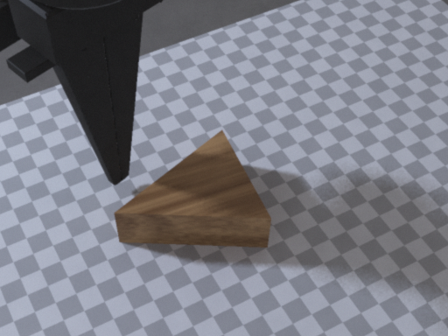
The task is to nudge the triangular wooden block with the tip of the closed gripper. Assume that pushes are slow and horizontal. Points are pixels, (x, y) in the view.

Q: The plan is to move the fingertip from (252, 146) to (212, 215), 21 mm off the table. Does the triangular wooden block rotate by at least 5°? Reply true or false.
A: true

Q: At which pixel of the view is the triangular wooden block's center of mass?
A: (203, 200)

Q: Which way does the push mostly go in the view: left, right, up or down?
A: down
